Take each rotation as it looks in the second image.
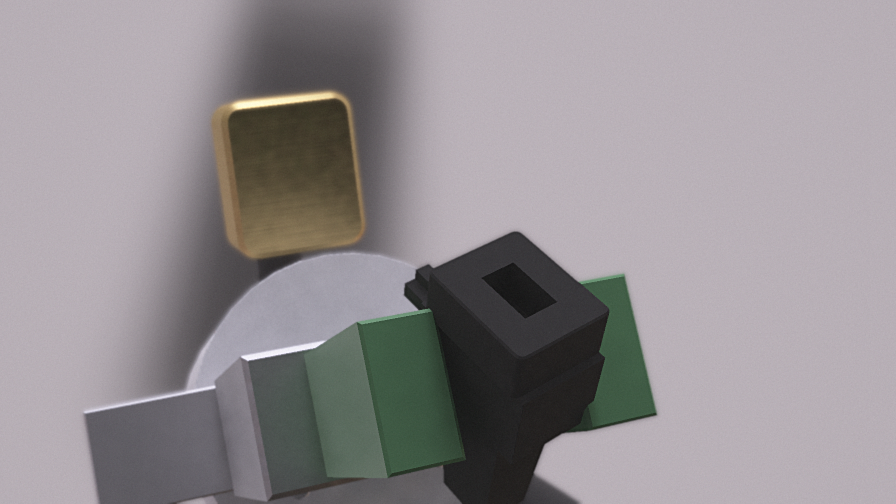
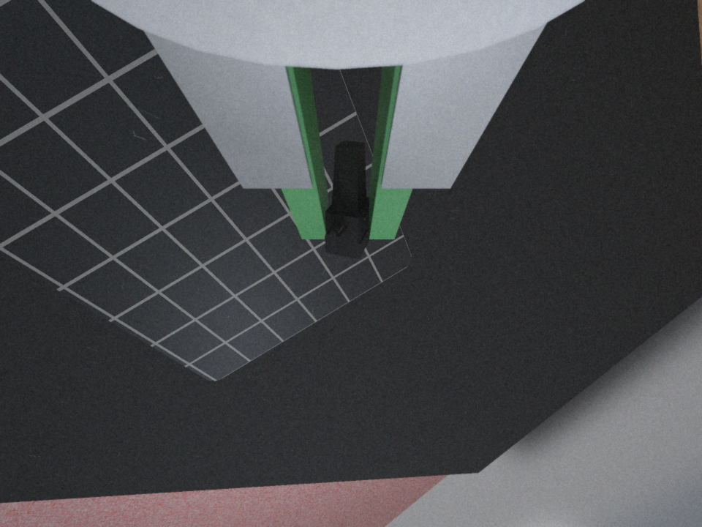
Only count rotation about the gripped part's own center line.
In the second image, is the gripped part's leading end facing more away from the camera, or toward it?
Away

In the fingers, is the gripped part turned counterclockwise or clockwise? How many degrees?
Clockwise, 18°

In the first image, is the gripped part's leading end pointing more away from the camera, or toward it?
Toward

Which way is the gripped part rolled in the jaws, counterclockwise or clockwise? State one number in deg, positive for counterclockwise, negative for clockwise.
-18
